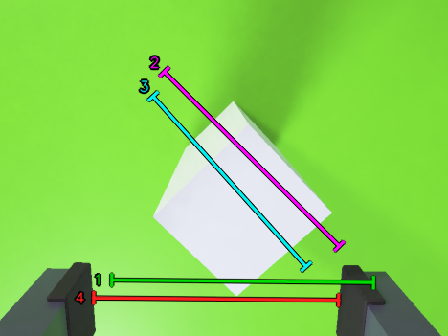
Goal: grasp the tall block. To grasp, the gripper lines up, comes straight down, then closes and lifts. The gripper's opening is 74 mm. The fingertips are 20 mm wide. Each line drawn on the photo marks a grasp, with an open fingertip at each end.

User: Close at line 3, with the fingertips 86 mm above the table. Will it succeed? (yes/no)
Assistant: yes
